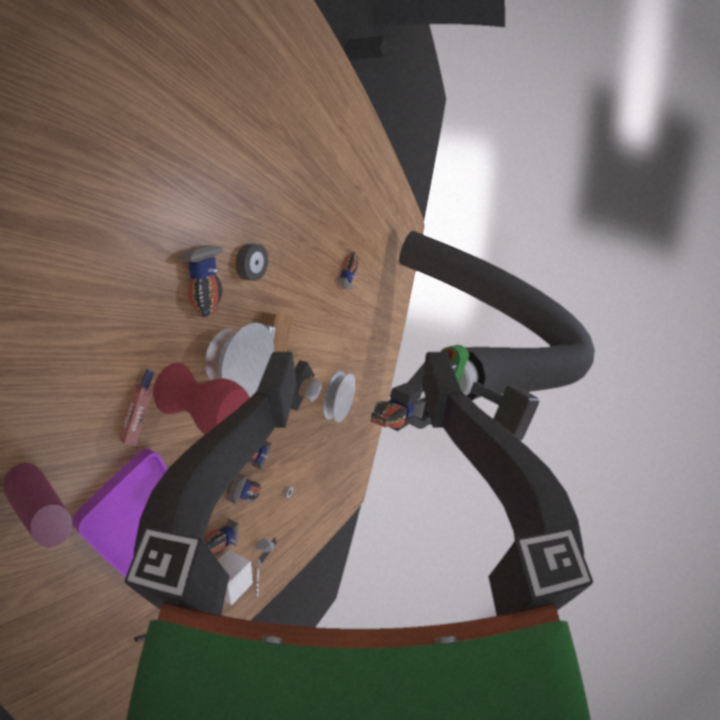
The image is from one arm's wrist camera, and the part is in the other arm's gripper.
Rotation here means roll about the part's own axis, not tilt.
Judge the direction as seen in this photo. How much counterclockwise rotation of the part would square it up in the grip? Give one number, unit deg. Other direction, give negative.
-7
